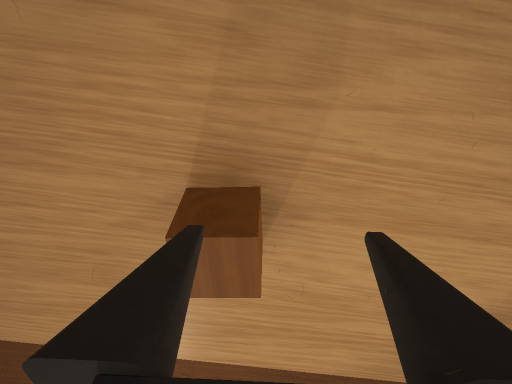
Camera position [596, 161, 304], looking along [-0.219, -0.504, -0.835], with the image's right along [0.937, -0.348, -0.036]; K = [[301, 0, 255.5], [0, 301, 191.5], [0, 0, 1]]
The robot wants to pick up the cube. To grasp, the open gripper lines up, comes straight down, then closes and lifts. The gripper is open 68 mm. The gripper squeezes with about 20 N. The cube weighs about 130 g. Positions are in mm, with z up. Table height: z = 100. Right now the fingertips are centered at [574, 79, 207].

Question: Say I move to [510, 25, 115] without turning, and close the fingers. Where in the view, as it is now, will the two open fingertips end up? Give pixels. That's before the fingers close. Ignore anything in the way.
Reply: [182, 223] and [265, 226]

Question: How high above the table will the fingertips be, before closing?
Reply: 15 mm

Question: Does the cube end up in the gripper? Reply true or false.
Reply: true
